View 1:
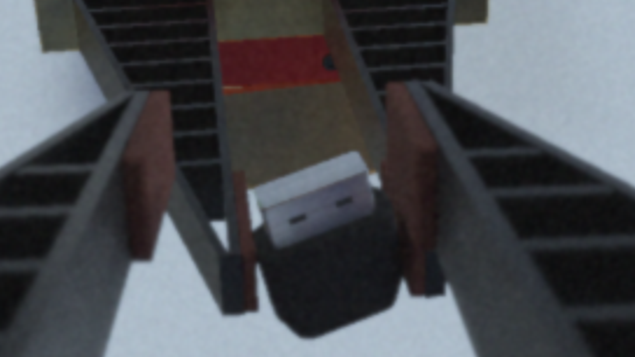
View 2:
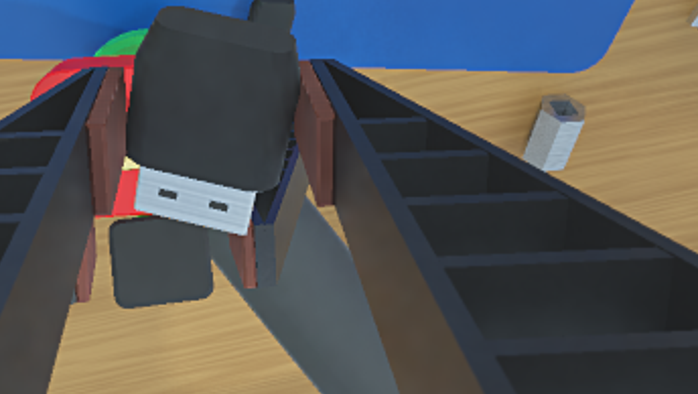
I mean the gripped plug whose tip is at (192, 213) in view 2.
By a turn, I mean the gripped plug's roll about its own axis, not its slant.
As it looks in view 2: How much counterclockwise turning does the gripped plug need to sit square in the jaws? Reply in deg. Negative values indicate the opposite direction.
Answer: 12
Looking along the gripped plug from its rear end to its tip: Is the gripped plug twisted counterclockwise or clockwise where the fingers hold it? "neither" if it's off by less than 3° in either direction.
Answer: clockwise
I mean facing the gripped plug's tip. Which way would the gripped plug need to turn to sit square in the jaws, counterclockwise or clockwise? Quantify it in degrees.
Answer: clockwise, 12°
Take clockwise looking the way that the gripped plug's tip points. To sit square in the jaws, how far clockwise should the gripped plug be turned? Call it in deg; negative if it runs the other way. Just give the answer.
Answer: -12
